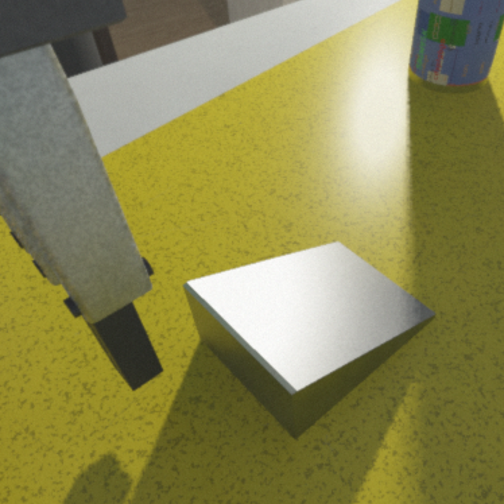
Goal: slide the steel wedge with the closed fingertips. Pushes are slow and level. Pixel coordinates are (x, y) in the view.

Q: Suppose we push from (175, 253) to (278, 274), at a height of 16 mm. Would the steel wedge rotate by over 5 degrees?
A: Yes.
